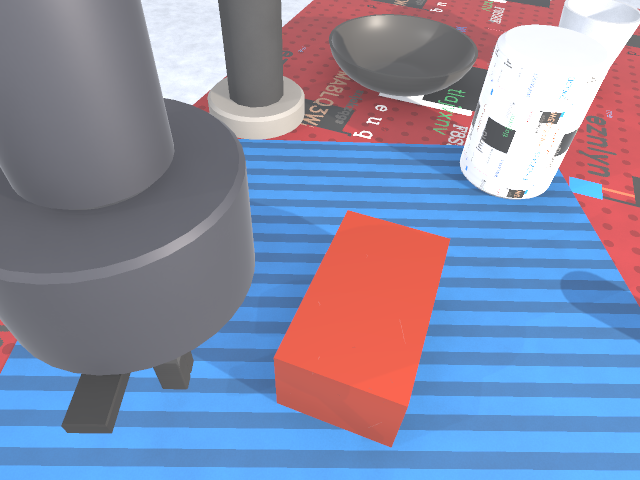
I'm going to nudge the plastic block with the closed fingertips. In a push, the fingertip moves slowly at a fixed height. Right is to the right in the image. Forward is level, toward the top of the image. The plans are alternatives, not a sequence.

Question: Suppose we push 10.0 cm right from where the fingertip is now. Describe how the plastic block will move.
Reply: It slides, and turns counterclockwise by about 35° (seen from above).

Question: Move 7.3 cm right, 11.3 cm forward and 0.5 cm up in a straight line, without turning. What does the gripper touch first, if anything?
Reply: Nothing

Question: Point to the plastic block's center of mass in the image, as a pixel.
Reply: (367, 317)
